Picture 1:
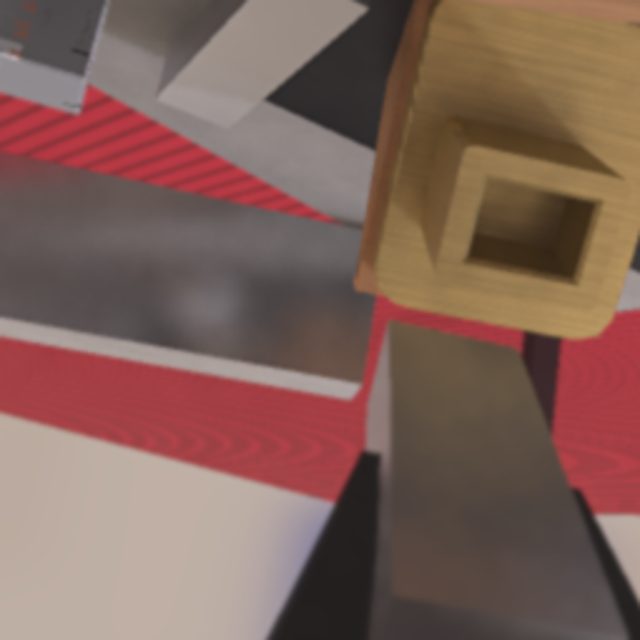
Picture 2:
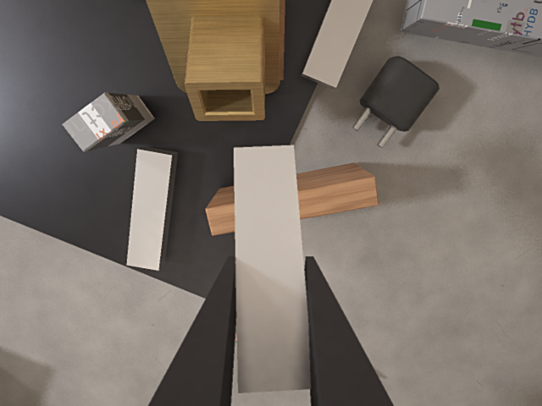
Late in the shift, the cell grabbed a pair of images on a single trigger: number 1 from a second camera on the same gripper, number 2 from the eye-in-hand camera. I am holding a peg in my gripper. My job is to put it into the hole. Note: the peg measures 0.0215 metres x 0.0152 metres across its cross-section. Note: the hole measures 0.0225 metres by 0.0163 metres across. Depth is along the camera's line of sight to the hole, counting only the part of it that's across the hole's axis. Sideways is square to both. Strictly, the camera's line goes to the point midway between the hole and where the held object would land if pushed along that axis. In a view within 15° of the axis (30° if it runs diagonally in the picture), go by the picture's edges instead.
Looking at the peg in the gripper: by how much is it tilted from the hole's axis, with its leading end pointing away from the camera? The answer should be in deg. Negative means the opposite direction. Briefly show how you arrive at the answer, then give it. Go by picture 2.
If it were straight, the peg would be seen about 60° from end-on
It's seen about 62° from end-on
Its back end leans 62 - 60 = 2° farther from the camera, so its leading end points closer to the camera
Answer: -2
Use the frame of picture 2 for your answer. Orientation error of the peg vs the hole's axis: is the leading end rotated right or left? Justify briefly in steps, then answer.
Leading end at [264, 156]
50 mm back along its center line: [270, 291]
If it were straight, that would be at [263, 291]
The difference has a component of 7.7 px right
At about 3.06 px/mm, that's 7.7 / 3.06 = 2.5 mm
Its back end leans asin(2.5 / 50) = 3° that way, so its leading end points left
Answer: Left
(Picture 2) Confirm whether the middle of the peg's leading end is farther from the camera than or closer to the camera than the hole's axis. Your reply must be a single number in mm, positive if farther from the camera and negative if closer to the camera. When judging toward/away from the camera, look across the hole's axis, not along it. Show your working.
Picture 2: leading end at [264, 156], hole at [227, 102]
Picture 1: leading end at [442, 376], hole at [532, 231]
Let g be the gap along the axis, d the offset away from picture 2's camera, and s the offset to the right in picture 2
s ≈ 15.9 mm
In picture 2 it looks 18.4 mm out along the axis: 0.79 g + 0.61 d - 0.03 s = 18.4
In picture 1 it looks -25.6 mm across the axis (right is positive): 0.81 d - 0.58 s = -25.6
Solving: g = 39.5 mm, d = -20.2 mm
Answer: -20.2
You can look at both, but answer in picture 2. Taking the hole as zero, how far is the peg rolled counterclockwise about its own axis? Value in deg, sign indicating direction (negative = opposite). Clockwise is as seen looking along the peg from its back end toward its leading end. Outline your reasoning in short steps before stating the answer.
Across its leading end, its midline runs from [235, 157] to [292, 155]
Matched to the hole, that would run from [235, 158] to [292, 155]
So it's rolled about 1° clockwise
Answer: -1
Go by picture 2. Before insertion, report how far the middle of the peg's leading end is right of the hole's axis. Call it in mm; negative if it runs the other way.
15.9
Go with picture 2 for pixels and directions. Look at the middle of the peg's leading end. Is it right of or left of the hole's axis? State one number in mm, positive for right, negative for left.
15.9
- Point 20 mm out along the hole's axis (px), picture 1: [552, 259]
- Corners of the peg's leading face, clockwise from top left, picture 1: [388, 319], [517, 348], [493, 431], [367, 405]
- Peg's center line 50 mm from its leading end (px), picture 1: [465, 529]
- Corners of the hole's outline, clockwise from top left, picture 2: [199, 91], [250, 90], [252, 113], [205, 113]
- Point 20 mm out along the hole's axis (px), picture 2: [225, 139]
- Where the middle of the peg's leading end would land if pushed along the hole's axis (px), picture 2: [264, 74]
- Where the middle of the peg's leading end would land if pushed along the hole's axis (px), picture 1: [423, 300]
